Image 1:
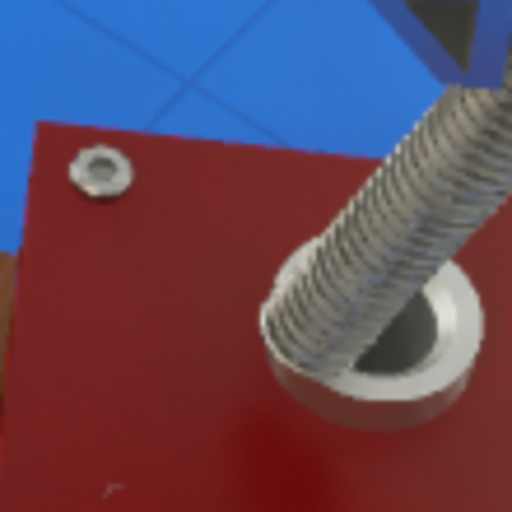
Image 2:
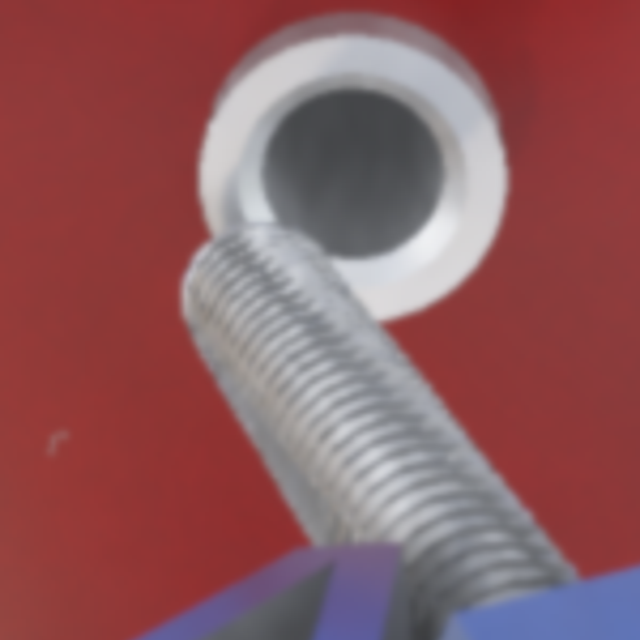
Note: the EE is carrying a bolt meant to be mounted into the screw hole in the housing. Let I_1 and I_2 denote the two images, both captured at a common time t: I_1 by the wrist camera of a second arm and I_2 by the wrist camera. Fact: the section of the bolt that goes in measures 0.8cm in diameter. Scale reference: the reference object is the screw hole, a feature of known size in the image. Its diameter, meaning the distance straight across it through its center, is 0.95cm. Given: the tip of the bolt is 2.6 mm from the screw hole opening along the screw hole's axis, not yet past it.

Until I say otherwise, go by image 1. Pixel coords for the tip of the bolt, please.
(306, 335)
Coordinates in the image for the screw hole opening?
(376, 313)
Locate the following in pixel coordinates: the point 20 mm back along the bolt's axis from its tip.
(432, 193)
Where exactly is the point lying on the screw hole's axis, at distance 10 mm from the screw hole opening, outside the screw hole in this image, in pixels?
(398, 236)
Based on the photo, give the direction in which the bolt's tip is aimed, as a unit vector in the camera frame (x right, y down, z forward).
[-0.28, 0.51, 0.81]
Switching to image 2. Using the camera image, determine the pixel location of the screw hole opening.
(352, 182)
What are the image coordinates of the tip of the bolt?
(255, 290)
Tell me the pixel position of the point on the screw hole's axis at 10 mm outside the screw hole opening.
(349, 257)
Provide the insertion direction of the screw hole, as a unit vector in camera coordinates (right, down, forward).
[-0.07, -0.29, 0.95]
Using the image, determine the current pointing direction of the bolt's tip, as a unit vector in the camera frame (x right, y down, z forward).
[-0.37, -0.26, 0.89]
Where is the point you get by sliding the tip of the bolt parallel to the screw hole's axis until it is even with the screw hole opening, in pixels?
(257, 271)
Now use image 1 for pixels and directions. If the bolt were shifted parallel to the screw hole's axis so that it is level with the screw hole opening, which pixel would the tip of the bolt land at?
(301, 354)
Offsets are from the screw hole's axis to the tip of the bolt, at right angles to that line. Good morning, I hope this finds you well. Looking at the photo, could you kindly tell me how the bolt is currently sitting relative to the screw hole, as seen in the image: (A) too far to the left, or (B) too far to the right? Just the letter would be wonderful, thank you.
A
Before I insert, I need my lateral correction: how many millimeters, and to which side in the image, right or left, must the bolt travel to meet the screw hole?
4.5 mm, right
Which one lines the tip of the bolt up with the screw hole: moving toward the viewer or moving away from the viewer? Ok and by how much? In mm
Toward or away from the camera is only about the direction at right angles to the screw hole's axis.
away, 5.3 mm
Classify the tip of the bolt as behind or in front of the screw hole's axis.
in front
